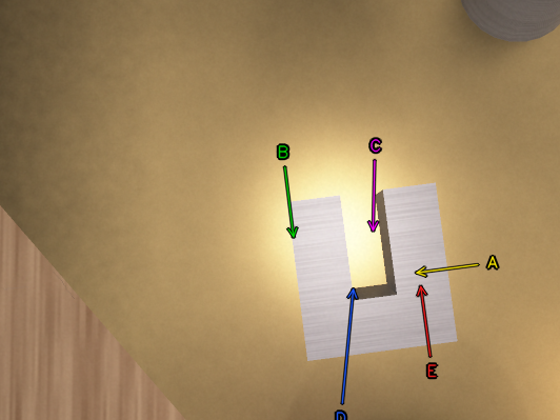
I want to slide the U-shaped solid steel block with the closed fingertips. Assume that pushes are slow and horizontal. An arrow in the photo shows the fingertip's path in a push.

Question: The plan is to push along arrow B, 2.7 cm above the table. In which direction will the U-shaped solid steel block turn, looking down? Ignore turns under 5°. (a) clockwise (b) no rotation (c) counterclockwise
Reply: c
